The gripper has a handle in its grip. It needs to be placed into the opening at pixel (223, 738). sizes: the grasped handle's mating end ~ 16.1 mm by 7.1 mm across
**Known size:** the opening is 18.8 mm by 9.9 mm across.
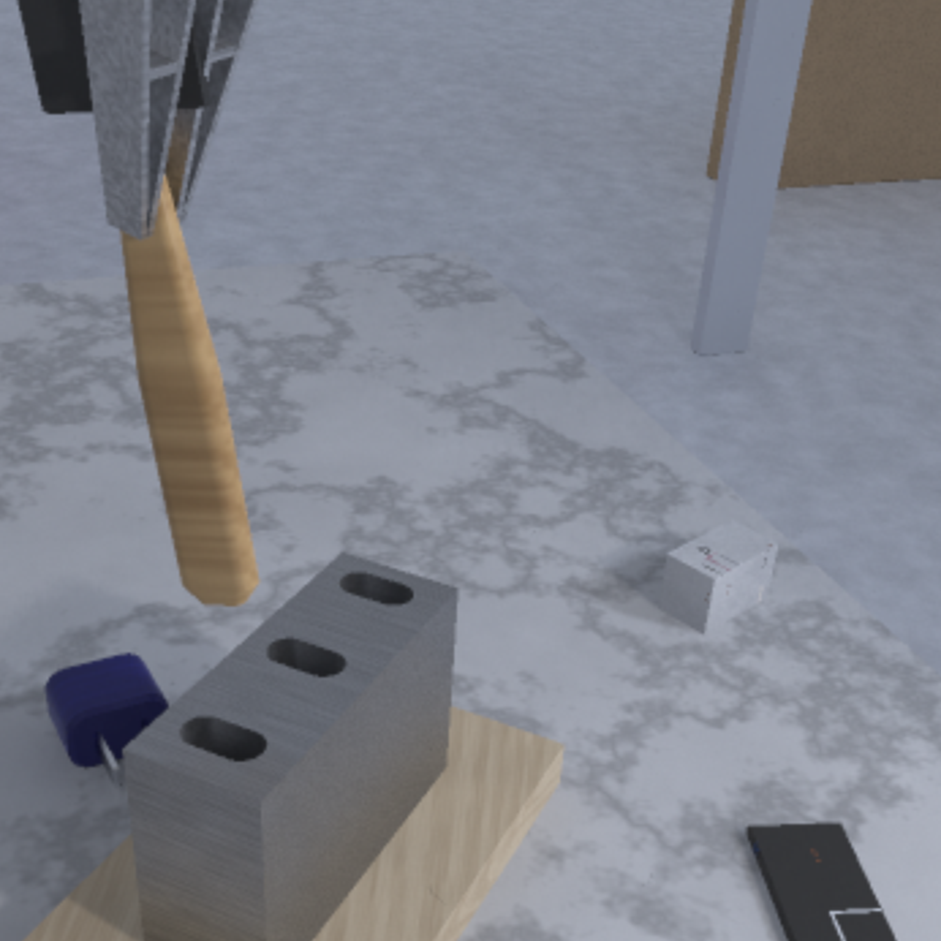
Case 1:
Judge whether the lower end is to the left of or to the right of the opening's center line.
right
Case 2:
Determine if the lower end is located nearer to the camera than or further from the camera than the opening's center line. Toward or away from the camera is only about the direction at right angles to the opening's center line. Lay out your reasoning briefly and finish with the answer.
Lower end at (224, 600), opening at (223, 738)
Gap along the axis ≈ 25.2 mm
Pushed straight in, it lands at (229, 700)
Its miss has a component of 37.5 px further from the camera
Scale that way ≈ 3.04 px/mm
Offset = 37.5 / 3.04 = 12.3 mm
Answer: further
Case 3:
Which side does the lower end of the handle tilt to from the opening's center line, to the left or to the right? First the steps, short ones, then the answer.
Lower end at (224, 600)
50 mm back along its center line: (175, 357)
If it were straight, that would be at (212, 368)
The difference has a component of 36.4 px to the left
At about 5.7 px/mm, that's 36.4 / 5.7 = 6.4 mm
Its tail end leans asin(6.4 / 50) = 7° that way, so its lower end points to the right
Answer: right
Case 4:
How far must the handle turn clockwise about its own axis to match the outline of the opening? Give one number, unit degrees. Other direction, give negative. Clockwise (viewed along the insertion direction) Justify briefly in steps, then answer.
Across its lower end, its midline runs from (202, 599) to (246, 601)
Matched to the opening, that would run from (204, 597) to (244, 603)
So it's rolled about 9° anticlockwise
Answer: 9
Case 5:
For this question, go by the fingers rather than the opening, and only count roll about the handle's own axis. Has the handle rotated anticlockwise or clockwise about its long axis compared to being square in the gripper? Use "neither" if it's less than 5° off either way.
anticlockwise
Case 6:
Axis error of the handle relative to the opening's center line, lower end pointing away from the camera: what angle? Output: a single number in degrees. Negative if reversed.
-8
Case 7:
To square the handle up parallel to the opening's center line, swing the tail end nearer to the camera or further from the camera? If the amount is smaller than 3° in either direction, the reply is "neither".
nearer
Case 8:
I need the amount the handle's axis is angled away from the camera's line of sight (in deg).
64°
